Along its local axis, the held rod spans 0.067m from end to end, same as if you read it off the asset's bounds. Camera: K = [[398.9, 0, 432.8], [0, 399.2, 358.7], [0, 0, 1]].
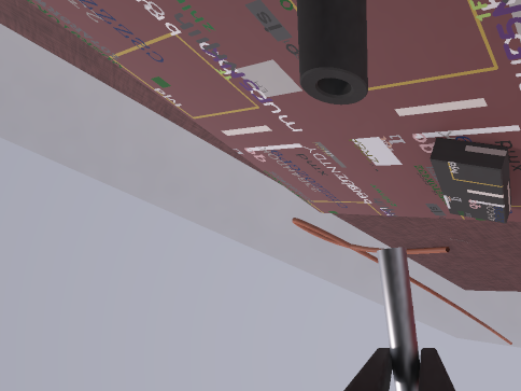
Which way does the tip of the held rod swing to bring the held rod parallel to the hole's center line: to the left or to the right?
Right

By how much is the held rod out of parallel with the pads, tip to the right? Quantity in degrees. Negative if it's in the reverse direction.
-7

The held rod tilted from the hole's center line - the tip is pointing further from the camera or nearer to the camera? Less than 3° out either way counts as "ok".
ok

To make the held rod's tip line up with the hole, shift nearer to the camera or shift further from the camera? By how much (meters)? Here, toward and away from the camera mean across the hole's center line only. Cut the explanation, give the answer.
0.0025 m nearer
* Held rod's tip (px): [391, 249]
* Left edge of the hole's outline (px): [317, 87]
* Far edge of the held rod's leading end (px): [390, 251]
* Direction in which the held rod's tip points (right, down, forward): [-0.11, -0.98, -0.16]
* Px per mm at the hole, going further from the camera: 2.0
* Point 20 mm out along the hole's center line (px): [336, 163]
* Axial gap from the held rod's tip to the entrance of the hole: 0.0434 m
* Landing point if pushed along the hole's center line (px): [389, 98]
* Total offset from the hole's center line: 0.0157 m
